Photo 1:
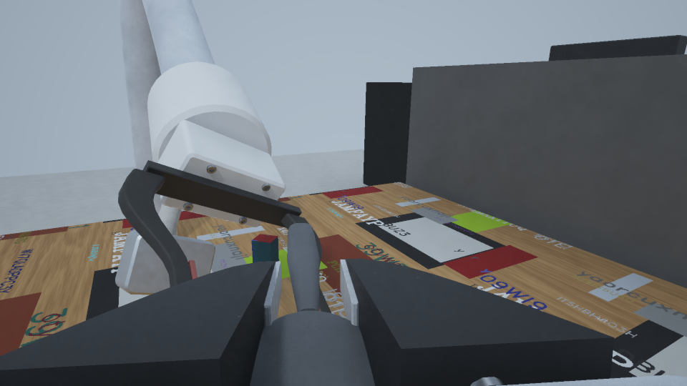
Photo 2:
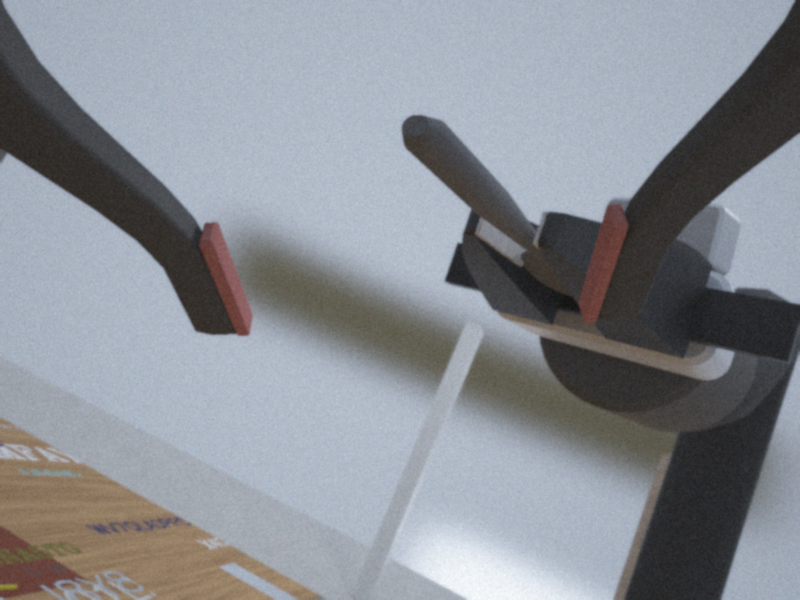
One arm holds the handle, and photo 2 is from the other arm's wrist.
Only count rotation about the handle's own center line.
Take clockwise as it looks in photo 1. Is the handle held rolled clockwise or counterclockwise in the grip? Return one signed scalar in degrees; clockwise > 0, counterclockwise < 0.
+2
